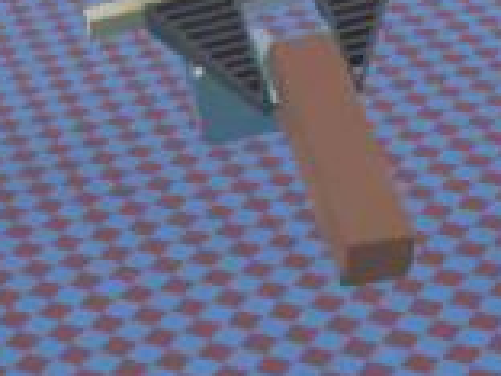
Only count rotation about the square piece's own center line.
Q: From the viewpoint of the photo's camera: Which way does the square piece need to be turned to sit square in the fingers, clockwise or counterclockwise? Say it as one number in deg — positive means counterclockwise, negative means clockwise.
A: 7

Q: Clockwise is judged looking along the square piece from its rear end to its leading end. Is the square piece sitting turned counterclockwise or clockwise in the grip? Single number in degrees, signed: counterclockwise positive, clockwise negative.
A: 7
